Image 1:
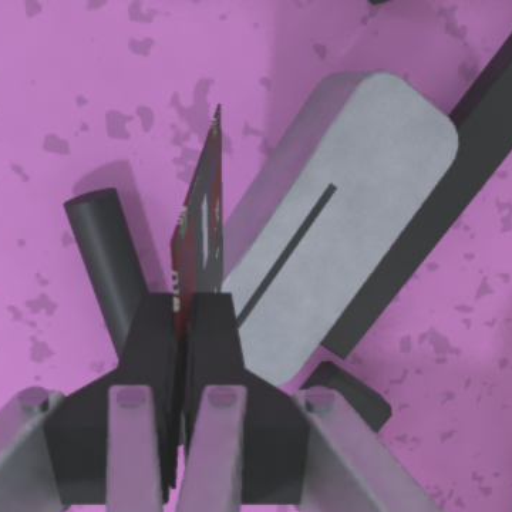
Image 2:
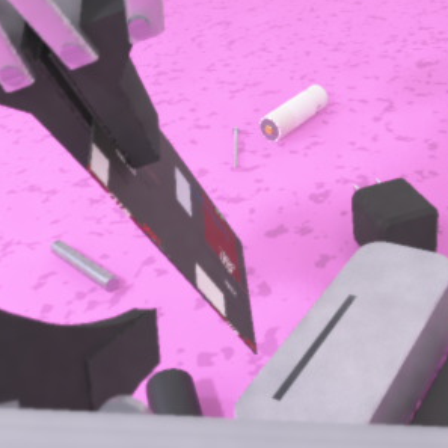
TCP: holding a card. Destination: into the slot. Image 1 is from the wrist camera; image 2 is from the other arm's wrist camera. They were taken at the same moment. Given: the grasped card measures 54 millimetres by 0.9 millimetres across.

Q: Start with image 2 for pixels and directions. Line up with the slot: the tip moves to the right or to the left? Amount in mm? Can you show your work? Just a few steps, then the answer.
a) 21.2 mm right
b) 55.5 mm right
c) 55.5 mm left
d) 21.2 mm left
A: Tip at (248, 294), slot at (318, 342)
Gap along the axis ≈ 8.2 mm
Pushed straight in, it lands at (252, 311)
Its miss has a component of 58.8 px to the left
Scale that way ≈ 2.77 px/mm
Offset = 58.8 / 2.77 = 21.2 mm
Final answer: a
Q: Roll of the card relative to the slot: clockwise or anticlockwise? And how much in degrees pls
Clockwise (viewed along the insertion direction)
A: 36° anticlockwise
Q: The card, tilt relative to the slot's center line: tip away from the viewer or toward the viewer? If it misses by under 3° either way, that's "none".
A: Away
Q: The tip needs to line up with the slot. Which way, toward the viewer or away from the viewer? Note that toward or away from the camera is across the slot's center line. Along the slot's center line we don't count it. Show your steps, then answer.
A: Image 2: tip at (248, 294), slot at (318, 342)
Image 1: tip at (220, 197), slot at (283, 257)
Let g be the gap along the axis, d the offset away from image 2's camera, and s the offset to the right in image 2
s ≈ -21.3 mm
In image 2 it looks 20.9 mm out along the axis: 0.72 g + 0.69 d + 0.05 s = 20.9
In image 1 it looks -26.0 mm out along the axis: 0.38 g - 0.66 d + 0.64 s = -26.0
Solving: g = 8.1 mm, d = 23.4 mm
Final answer: Toward
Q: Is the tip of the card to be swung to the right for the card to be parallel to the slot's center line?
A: No
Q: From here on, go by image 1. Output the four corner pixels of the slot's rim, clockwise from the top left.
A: (330, 182), (337, 187), (239, 329), (231, 324)
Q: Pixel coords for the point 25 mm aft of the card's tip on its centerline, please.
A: (212, 233)
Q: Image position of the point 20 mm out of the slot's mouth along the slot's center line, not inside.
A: (302, 274)
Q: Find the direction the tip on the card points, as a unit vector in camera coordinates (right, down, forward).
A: [0.09, -0.57, 0.82]
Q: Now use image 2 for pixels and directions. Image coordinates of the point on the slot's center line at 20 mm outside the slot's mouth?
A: (311, 298)
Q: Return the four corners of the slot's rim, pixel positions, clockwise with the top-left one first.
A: (349, 294), (357, 296), (279, 401), (271, 398)
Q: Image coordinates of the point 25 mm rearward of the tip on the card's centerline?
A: (215, 252)
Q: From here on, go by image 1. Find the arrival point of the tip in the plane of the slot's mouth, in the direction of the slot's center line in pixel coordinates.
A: (215, 192)
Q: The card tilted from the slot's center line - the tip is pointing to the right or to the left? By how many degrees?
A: 16° right
